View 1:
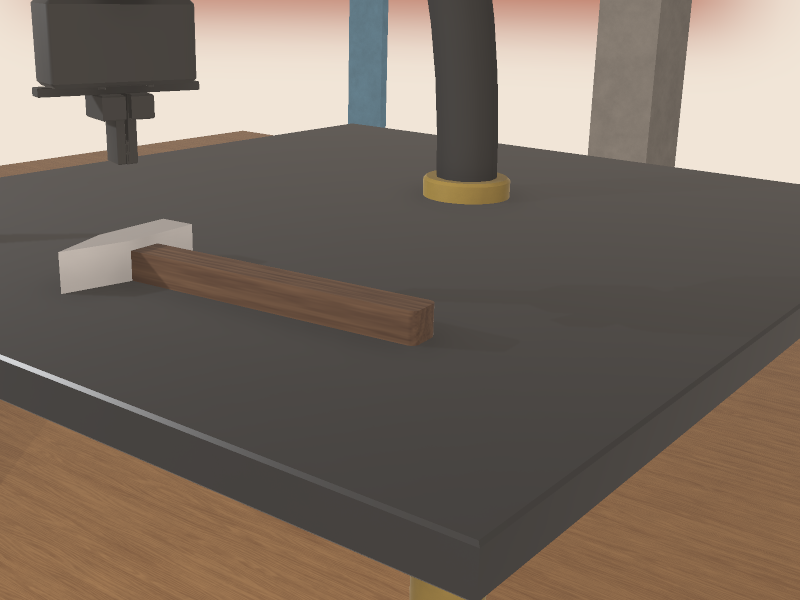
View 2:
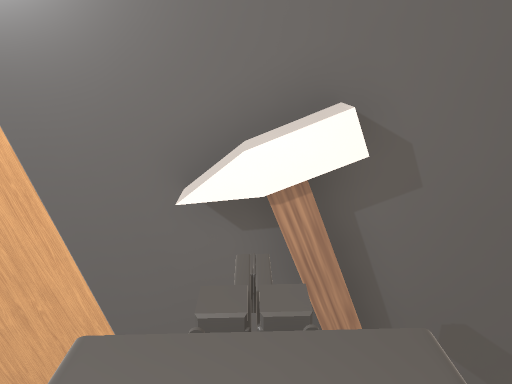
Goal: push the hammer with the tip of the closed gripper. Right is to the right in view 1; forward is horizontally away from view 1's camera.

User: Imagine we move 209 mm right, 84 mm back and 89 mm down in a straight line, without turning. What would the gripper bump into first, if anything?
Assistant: The hammer
